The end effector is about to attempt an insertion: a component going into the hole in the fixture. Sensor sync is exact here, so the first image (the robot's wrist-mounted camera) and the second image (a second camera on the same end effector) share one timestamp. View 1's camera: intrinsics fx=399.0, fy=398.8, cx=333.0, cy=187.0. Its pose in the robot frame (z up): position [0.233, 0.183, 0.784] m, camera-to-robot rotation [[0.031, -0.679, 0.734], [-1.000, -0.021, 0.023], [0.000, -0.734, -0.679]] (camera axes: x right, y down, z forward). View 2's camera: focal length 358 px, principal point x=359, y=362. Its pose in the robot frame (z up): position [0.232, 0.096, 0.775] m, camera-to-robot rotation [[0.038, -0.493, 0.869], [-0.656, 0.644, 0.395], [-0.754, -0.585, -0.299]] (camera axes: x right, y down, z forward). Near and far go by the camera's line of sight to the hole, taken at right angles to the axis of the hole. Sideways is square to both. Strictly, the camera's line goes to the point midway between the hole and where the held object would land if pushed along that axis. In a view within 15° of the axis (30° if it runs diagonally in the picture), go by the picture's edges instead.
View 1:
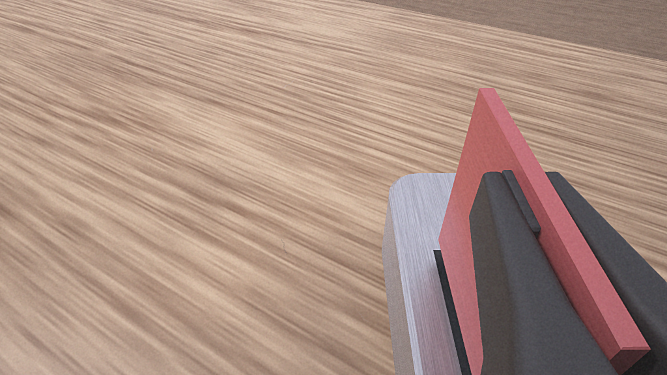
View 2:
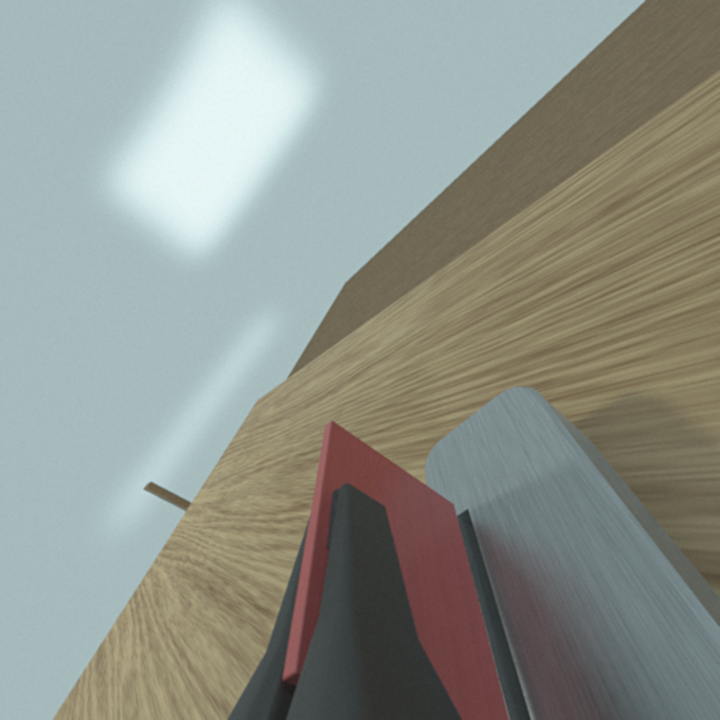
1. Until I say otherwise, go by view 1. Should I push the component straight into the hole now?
Yes. It's lined up and straight, so guide it straight in.
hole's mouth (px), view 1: x=463, y=341
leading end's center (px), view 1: x=467, y=330
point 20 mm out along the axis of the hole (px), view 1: x=483, y=299
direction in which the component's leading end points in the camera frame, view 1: [0.00, 0.74, 0.68]
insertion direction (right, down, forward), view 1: [0.00, 0.73, 0.68]
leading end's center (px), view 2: x=473, y=600
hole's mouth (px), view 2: x=489, y=608
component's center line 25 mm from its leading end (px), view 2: x=402, y=558
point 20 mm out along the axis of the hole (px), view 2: x=435, y=577
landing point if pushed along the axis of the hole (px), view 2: x=487, y=608
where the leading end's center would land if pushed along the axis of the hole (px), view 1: x=462, y=341

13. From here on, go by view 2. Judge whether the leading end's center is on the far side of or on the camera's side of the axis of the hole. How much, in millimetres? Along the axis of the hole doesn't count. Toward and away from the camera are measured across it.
0 mm
